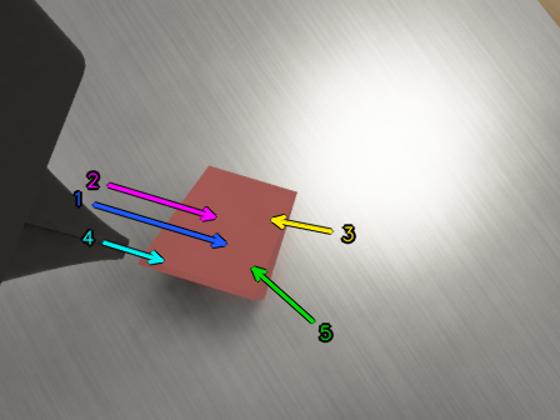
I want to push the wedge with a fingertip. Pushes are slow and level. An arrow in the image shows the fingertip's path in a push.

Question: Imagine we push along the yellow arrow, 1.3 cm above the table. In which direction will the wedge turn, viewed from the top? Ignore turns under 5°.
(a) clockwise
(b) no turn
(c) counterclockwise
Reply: c

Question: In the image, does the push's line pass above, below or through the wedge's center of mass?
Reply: Above it

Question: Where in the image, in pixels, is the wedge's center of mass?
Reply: (225, 243)

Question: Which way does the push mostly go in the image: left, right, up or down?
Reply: left
